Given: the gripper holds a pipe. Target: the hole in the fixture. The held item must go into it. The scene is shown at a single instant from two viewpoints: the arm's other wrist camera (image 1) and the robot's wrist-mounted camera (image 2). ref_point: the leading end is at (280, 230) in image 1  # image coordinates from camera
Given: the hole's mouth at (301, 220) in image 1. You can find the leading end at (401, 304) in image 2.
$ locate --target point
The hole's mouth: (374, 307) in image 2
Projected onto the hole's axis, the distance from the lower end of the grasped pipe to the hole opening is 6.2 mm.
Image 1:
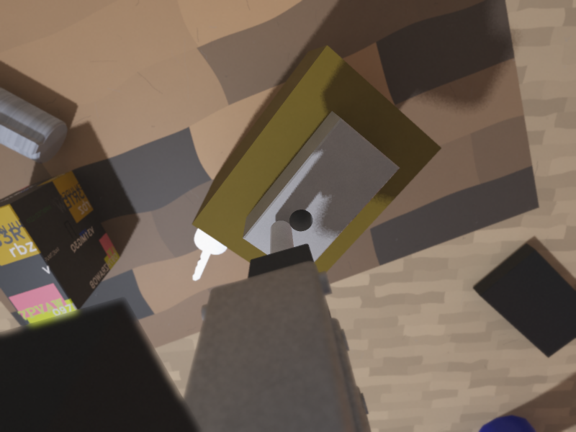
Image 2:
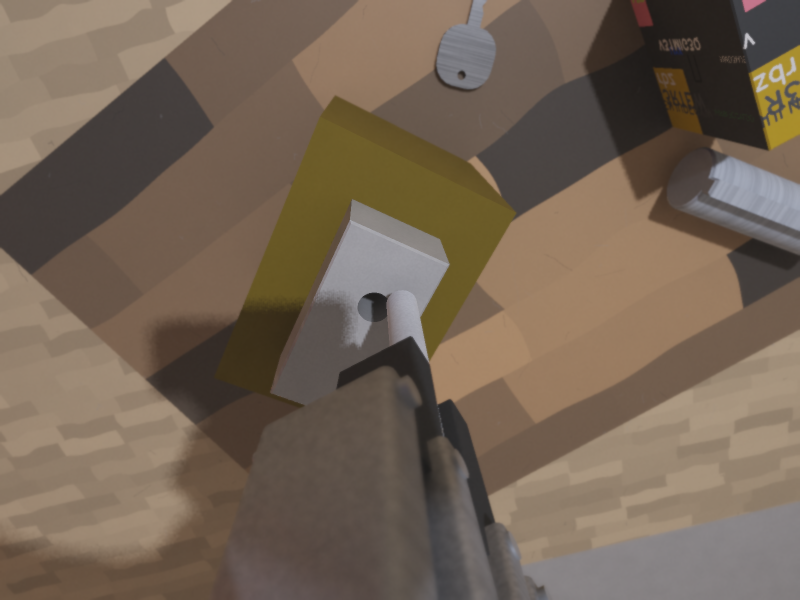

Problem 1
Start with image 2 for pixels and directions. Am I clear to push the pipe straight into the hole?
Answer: Not yet. Shift the pipe 8.7 mm left and 3.3 mm away from the camera. Then slide it straight in.
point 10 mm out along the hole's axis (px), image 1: (302, 229)
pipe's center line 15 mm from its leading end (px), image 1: (281, 246)
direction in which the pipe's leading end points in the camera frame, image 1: [-0.04, -0.37, 0.93]
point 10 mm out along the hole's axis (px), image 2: (374, 321)
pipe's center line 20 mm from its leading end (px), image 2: (406, 335)
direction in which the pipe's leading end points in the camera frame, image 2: [-0.06, -0.42, 0.90]
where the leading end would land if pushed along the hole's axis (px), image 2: (400, 295)
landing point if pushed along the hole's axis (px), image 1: (280, 225)
